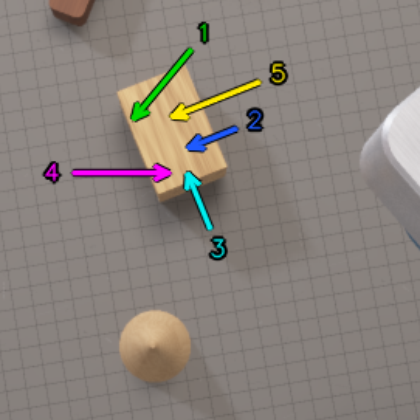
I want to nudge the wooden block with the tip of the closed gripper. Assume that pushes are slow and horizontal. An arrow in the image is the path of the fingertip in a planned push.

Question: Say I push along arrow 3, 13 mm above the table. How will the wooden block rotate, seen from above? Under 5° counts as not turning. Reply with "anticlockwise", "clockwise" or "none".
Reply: none
